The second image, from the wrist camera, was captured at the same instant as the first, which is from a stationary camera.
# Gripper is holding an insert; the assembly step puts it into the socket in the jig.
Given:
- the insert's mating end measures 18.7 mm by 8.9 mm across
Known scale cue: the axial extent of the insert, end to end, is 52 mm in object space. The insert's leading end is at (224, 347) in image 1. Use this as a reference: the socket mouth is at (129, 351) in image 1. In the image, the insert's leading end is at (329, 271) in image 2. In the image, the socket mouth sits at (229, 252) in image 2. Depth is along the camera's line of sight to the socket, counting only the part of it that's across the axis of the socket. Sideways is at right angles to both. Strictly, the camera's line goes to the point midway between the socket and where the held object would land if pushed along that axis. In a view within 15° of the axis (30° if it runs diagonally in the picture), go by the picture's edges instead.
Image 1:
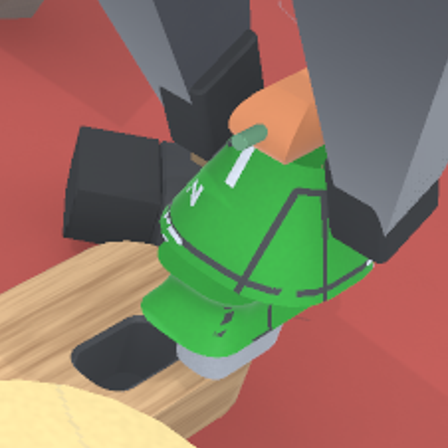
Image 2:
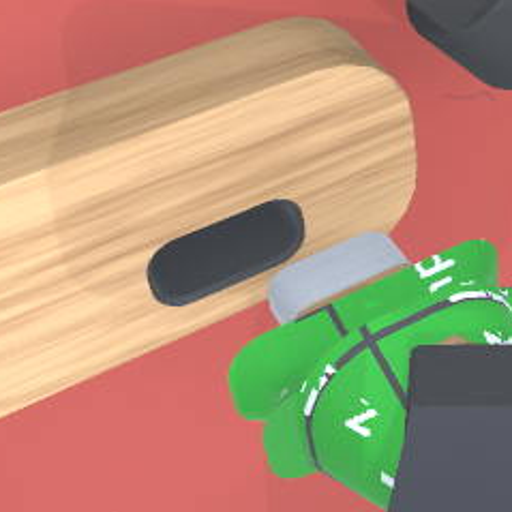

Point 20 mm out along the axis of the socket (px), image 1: (159, 257)
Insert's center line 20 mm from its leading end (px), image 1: (260, 252)
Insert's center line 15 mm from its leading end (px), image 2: (380, 340)
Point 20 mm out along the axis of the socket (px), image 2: (295, 353)
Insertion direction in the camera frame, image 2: [-0.54, -0.56, 0.63]
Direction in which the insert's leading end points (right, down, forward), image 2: [-0.54, -0.56, 0.63]
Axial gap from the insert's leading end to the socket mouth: 2 mm
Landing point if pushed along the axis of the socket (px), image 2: (323, 263)
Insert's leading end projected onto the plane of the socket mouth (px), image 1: (222, 355)
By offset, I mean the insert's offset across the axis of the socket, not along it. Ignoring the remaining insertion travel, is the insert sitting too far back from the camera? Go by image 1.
Yes.
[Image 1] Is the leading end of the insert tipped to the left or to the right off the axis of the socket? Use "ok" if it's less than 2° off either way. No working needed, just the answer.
ok
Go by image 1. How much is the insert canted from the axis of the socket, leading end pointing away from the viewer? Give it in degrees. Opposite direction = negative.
0.0
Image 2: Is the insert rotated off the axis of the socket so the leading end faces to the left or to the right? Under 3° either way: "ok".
ok
